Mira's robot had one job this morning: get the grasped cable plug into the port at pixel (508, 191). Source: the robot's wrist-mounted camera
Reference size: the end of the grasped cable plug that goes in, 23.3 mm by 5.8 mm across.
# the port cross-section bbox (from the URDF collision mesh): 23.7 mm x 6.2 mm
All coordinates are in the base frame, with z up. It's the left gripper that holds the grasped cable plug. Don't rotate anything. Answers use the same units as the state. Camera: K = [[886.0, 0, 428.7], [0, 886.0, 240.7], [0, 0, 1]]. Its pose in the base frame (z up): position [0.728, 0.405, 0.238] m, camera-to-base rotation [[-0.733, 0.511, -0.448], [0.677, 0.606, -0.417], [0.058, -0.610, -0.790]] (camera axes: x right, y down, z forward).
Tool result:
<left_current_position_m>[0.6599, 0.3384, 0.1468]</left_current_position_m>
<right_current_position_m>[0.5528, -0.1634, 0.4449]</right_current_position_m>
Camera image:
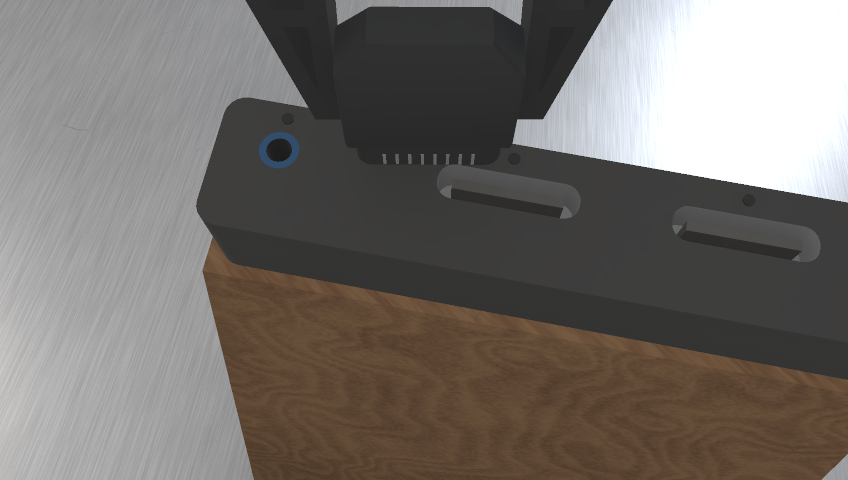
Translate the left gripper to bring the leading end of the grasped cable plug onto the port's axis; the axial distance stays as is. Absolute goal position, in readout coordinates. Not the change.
[0.6541, 0.3515, 0.1458]
